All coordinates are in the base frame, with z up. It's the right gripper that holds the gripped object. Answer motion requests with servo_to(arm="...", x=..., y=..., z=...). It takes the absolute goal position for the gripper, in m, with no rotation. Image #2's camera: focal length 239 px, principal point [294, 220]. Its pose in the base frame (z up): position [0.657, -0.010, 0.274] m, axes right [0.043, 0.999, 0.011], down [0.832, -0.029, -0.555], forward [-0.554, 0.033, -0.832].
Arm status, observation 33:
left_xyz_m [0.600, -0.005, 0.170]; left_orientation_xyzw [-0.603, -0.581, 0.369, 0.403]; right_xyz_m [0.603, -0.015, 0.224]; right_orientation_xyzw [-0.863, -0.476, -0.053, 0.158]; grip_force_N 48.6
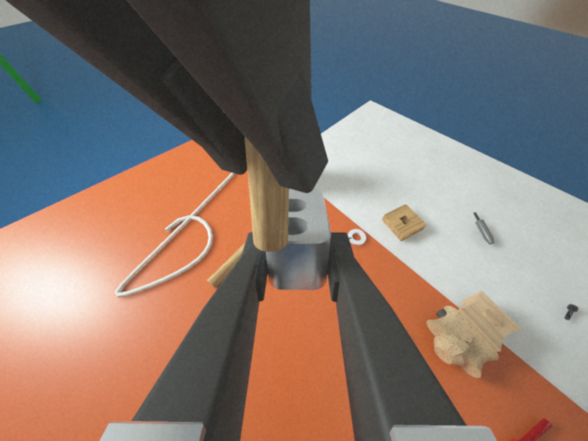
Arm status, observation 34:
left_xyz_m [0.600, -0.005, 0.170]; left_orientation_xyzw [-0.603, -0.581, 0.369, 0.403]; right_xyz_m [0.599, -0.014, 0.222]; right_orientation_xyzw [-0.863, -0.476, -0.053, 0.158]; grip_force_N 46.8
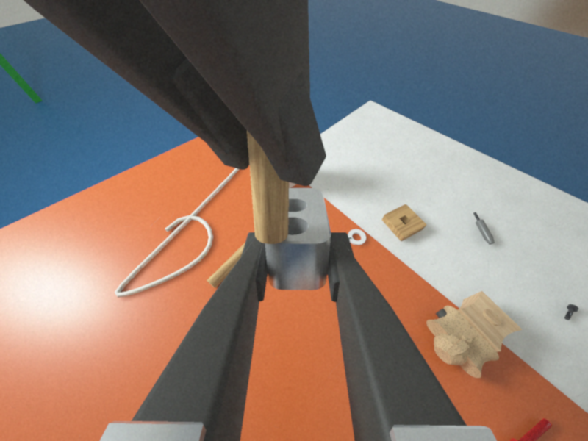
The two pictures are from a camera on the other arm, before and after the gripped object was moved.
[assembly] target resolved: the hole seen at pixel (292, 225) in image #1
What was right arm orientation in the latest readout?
[-0.863, -0.476, -0.053, 0.158]
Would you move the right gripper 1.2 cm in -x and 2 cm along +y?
servo_to(arm="right", x=0.587, y=0.006, z=0.222)
